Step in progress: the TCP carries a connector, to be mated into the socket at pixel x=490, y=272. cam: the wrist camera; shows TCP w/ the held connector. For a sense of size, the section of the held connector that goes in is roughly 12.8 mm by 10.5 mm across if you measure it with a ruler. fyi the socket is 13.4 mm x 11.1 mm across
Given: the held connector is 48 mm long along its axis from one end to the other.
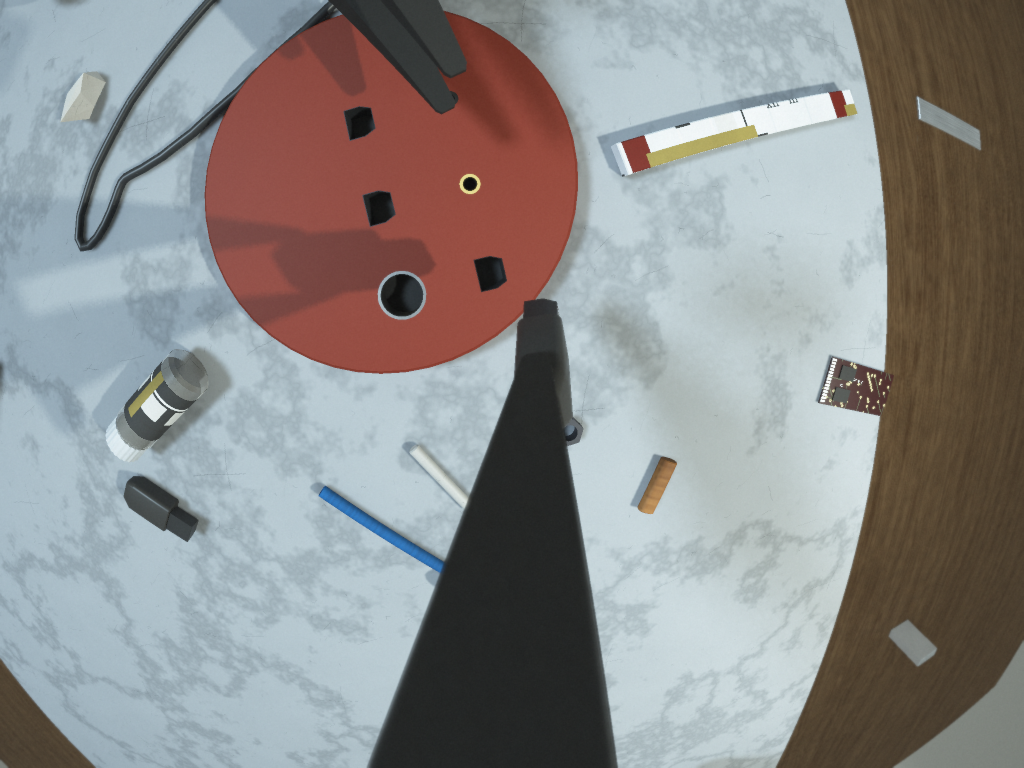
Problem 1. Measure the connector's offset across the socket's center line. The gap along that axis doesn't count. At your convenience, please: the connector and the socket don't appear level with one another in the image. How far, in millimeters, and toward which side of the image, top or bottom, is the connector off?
Toward the bottom, 11.3 mm
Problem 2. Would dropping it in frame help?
No
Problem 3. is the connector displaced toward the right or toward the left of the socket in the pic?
toward the right
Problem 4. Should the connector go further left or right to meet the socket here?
left
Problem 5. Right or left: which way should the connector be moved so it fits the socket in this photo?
left
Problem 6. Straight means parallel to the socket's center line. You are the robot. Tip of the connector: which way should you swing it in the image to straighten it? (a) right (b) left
b
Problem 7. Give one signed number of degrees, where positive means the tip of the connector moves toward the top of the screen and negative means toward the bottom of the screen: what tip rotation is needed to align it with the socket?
-23.0
